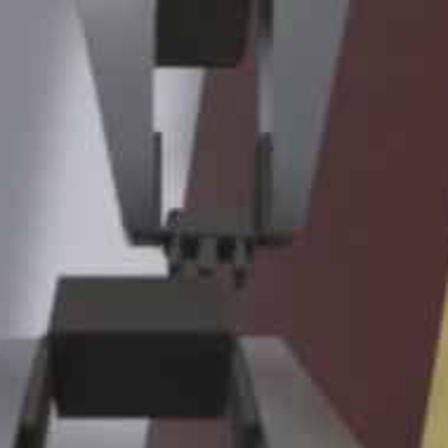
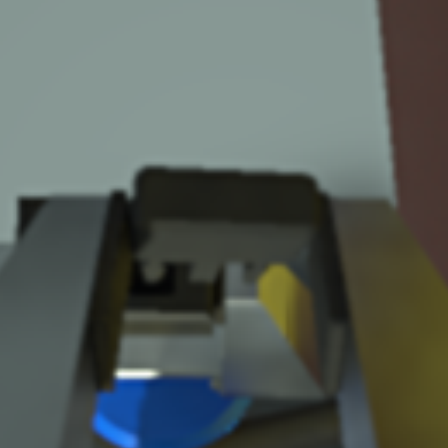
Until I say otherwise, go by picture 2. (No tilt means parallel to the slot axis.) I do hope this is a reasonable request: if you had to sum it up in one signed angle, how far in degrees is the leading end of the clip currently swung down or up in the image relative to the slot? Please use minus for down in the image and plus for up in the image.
-3°
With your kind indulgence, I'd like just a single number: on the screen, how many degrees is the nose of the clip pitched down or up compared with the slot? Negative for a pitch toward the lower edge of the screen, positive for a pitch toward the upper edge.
-3°
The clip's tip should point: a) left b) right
b
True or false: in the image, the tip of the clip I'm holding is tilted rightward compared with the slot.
False
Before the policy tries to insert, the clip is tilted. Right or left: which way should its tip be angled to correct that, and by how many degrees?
Right, 7 degrees
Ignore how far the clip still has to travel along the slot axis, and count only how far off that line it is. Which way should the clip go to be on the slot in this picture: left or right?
left
